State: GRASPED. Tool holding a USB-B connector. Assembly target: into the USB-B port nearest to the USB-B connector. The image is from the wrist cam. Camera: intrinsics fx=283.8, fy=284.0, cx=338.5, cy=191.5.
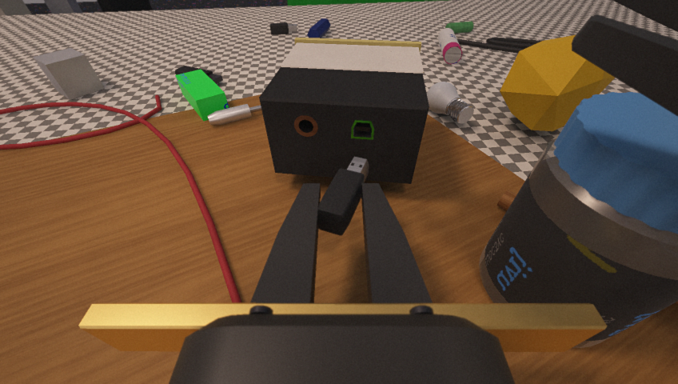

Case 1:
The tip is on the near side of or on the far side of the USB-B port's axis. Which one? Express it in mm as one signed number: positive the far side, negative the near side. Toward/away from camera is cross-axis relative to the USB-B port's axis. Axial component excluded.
+6.2
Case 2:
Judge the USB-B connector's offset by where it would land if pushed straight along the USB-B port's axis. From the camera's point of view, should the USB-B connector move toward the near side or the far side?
Toward the near side.
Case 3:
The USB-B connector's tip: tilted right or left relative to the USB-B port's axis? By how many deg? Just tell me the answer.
13° right
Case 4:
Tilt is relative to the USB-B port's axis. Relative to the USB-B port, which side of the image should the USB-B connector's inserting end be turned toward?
Left
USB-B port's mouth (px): (362,130)
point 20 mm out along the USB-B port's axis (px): (359,156)
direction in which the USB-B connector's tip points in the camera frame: [0.35, -0.64, 0.68]
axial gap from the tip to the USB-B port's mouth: 17.5 mm
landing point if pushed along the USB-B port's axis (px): (363,141)
